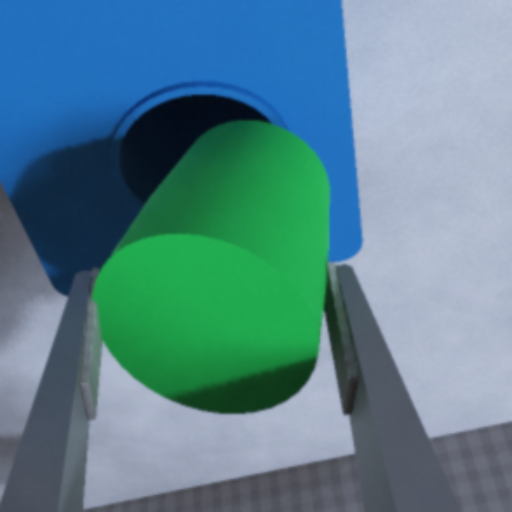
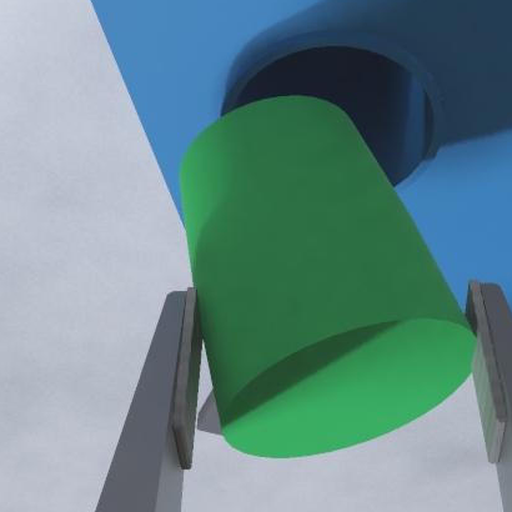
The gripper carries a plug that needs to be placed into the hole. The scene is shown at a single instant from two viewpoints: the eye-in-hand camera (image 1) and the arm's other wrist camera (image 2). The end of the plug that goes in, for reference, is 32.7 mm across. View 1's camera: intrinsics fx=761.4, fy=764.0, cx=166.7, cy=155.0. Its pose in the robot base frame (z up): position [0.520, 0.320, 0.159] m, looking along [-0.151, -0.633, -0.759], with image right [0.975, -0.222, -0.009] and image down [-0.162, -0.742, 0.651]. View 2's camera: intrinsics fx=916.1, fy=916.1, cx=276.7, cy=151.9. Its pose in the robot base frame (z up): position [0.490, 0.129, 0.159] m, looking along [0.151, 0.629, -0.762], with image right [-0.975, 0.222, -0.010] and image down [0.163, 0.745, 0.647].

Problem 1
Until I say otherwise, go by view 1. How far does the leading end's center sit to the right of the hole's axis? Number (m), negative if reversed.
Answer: 0.0099

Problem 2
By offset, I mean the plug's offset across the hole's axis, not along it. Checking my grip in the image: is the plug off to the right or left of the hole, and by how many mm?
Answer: Right, 9.9 mm

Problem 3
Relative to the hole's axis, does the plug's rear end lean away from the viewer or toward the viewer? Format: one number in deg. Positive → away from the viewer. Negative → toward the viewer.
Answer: -11

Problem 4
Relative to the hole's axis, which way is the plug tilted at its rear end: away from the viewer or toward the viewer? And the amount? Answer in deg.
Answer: 11° toward

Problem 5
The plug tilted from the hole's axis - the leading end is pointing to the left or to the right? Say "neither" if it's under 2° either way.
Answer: right

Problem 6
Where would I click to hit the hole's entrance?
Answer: [201, 161]

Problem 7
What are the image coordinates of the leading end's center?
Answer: [254, 186]

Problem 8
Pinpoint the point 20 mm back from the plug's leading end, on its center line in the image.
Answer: [231, 249]

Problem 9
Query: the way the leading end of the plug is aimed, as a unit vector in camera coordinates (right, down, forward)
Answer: [0.29, -0.49, 0.82]

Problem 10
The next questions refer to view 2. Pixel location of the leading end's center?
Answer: [269, 161]

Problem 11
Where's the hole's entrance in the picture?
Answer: [331, 131]

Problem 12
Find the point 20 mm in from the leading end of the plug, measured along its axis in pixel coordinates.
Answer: [306, 266]

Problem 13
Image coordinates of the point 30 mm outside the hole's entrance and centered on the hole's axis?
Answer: [339, 269]

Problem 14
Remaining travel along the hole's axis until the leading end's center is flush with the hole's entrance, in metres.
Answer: 0.0075 m

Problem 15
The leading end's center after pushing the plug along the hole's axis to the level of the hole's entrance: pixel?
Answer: [269, 131]

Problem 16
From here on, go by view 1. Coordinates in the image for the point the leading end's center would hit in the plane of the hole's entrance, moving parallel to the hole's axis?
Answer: [251, 161]

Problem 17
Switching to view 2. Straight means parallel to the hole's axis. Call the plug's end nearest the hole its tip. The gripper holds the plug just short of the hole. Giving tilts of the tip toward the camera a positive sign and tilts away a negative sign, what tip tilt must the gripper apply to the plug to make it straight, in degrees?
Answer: -10°

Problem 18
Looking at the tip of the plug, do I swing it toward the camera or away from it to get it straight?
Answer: Away
